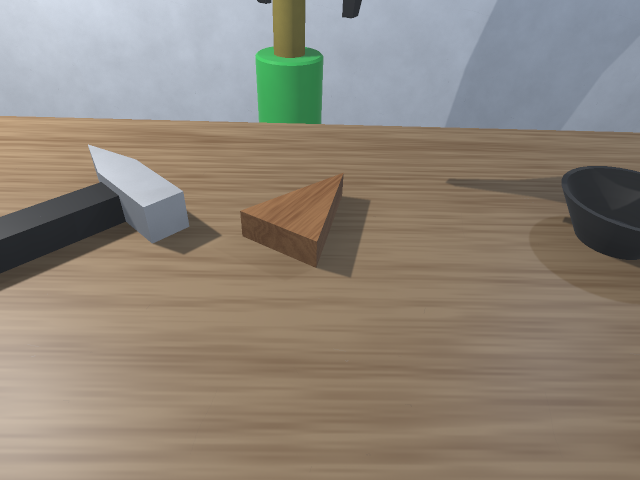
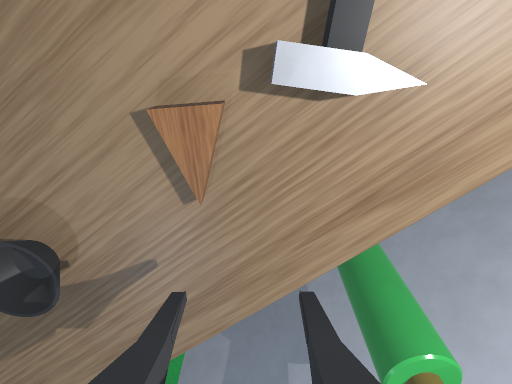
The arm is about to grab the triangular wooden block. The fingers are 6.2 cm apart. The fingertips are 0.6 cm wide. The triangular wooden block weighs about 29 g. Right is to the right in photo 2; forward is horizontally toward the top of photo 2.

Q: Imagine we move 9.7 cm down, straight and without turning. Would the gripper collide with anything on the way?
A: No.
